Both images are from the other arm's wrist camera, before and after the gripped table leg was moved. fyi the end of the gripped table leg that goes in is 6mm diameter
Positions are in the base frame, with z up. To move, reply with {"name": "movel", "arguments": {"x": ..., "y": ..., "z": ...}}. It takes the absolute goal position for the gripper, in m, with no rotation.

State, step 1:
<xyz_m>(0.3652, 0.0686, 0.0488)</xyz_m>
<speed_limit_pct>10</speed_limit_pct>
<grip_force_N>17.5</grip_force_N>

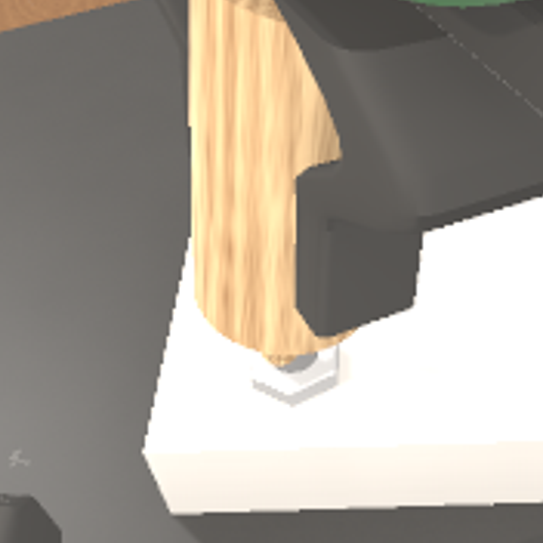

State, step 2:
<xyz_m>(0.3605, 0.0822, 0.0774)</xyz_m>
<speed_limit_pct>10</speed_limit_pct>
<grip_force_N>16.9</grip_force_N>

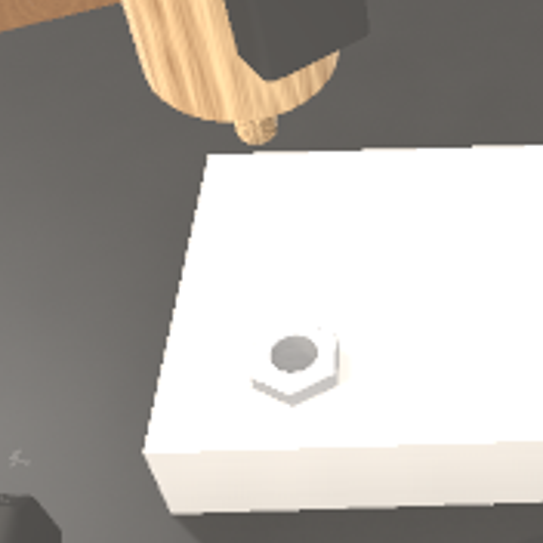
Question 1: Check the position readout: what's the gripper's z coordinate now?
0.0774
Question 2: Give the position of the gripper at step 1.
(0.3652, 0.0686, 0.0488)
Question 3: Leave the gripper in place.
{"name": "movel", "arguments": {"x": 0.3605, "y": 0.0822, "z": 0.0774}}
